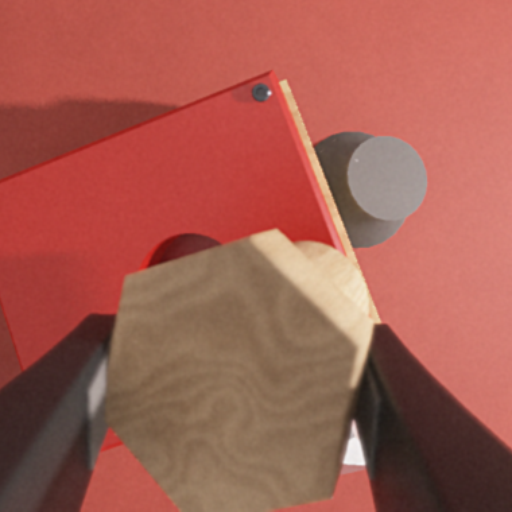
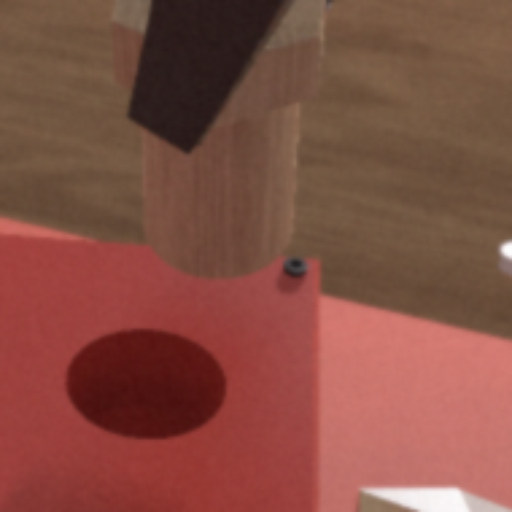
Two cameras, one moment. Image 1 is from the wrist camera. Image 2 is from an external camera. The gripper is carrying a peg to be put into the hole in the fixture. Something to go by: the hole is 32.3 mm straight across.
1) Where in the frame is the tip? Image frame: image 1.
(306, 302)

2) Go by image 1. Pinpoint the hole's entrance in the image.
(189, 289)

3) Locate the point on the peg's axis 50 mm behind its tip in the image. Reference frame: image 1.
(248, 356)

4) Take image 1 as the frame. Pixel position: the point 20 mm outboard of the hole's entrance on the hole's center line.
(171, 302)

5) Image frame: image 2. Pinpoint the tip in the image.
(218, 224)

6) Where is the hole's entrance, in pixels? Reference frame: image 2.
(146, 382)

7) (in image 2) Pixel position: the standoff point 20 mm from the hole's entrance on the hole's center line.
(151, 306)

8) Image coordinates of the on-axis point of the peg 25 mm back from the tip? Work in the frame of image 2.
(219, 137)

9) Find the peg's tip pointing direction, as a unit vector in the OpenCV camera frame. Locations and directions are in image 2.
[0.00, 0.70, 0.71]

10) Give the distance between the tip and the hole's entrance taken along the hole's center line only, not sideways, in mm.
16.4 mm

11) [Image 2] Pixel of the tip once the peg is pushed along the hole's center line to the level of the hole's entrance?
(212, 284)

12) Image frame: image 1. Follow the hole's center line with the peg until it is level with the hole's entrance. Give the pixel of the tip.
(309, 291)

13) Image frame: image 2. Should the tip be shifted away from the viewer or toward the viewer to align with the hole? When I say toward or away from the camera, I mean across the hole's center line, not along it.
Toward

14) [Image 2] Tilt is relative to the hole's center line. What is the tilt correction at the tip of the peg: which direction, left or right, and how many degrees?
Left, 3°

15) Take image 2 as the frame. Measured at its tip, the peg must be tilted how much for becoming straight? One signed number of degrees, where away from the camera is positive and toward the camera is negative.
-9°

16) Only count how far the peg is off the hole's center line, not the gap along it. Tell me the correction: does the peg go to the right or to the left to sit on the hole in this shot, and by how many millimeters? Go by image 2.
To the left, 12.0 millimeters

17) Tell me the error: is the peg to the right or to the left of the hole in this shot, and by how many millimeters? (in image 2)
To the right, 12.0 millimeters
